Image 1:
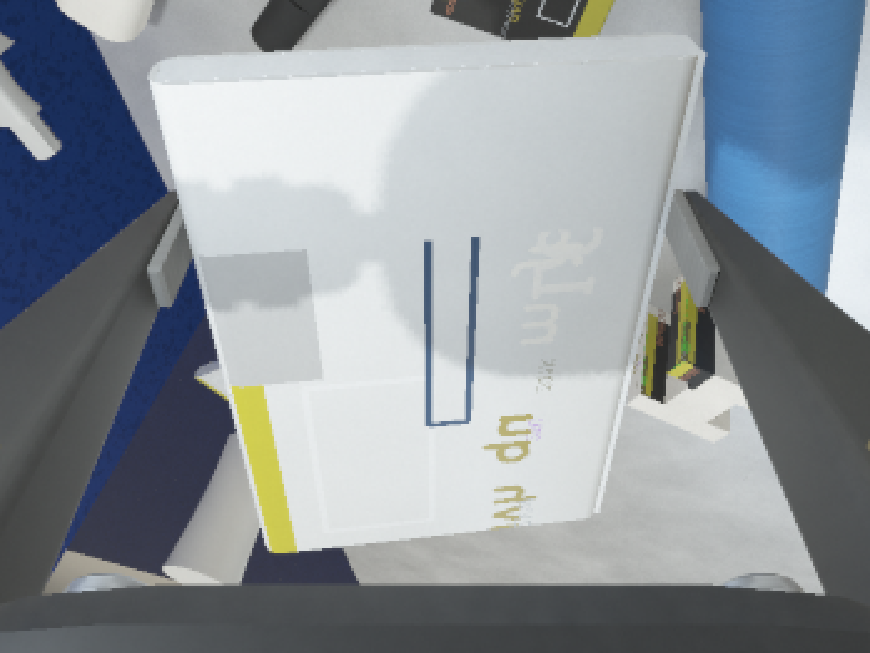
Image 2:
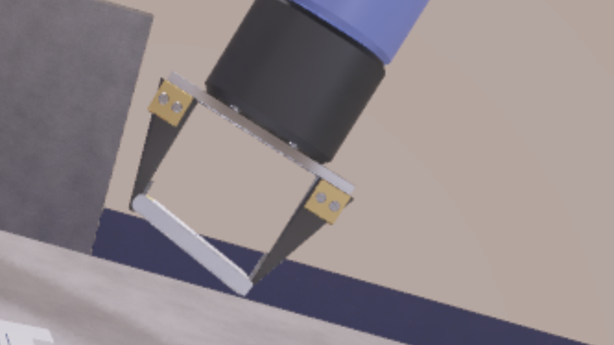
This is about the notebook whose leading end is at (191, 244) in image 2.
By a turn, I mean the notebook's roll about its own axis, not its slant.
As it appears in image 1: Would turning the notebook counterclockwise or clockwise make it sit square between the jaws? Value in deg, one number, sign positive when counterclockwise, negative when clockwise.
-7
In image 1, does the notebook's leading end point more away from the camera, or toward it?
Away
